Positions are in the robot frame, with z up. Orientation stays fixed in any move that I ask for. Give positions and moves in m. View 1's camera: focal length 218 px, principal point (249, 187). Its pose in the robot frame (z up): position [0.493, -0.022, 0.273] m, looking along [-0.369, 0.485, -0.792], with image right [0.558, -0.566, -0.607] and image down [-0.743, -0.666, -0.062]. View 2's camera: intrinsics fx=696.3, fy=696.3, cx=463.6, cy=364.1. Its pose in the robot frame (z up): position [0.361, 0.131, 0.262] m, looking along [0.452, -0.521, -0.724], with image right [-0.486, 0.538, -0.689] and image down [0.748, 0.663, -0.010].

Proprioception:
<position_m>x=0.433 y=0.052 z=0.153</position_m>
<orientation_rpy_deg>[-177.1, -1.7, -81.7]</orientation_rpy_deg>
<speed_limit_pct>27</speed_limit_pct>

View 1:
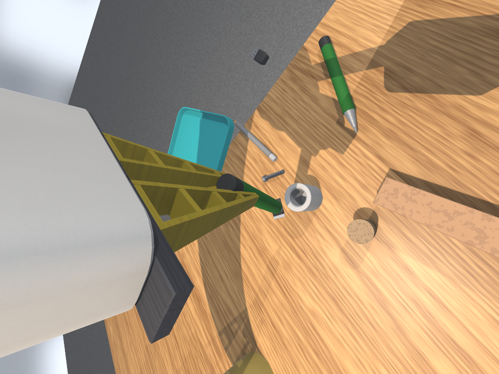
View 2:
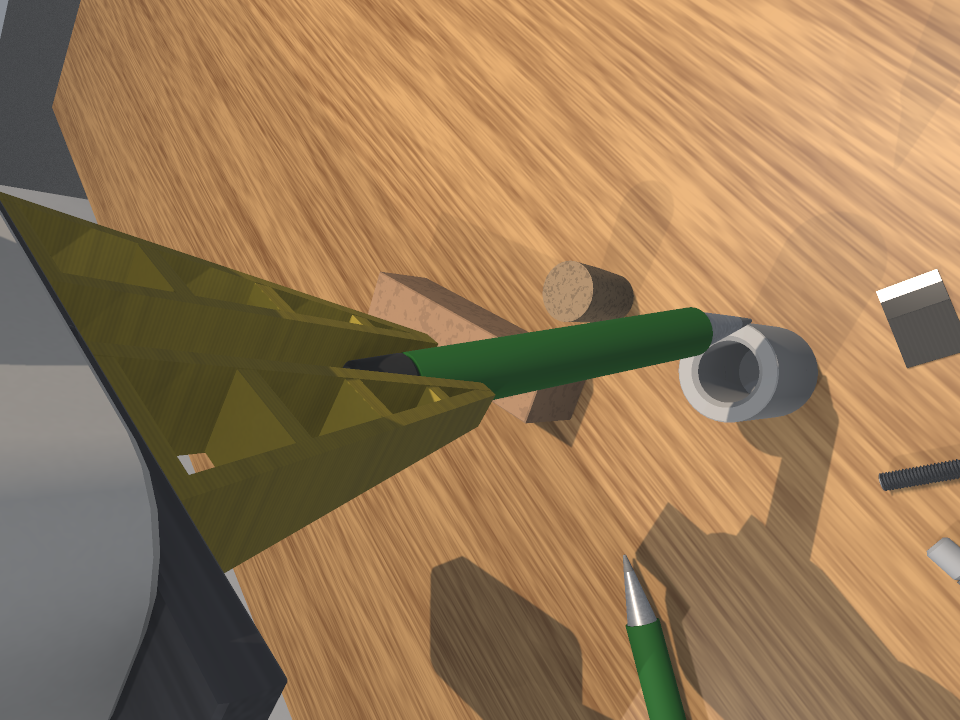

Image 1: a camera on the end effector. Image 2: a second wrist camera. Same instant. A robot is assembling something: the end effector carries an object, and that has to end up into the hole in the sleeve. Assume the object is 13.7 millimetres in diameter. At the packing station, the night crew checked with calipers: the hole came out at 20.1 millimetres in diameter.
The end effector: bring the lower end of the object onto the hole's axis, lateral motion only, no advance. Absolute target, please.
x=0.452 y=0.053 z=0.153
